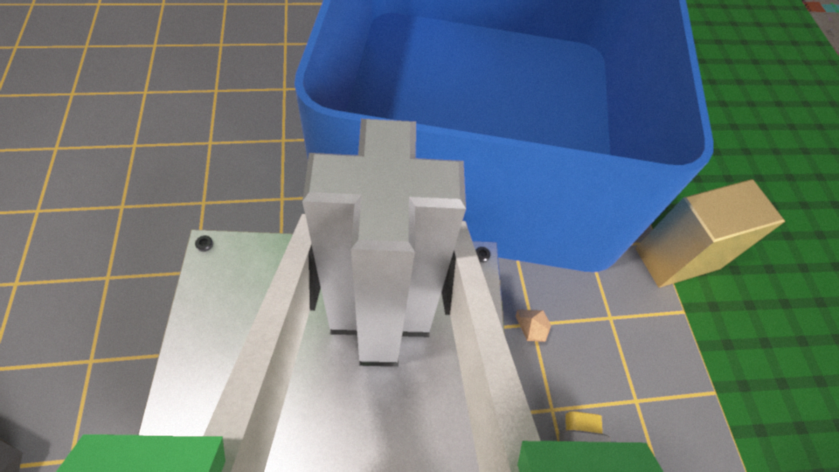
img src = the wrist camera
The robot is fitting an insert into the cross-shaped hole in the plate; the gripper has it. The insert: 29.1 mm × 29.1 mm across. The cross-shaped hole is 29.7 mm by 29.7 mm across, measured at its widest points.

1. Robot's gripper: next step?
It's lined up and straight, so guide it straight in.
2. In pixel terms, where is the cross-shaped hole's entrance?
[380, 317]
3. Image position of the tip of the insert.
[380, 314]
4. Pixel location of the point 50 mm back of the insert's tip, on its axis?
[383, 231]
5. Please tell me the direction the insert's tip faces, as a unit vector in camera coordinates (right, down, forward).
[-0.08, 0.49, 0.87]
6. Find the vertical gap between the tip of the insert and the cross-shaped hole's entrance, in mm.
2.5 mm
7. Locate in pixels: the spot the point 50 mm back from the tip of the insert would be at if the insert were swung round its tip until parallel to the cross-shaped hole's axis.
[384, 231]
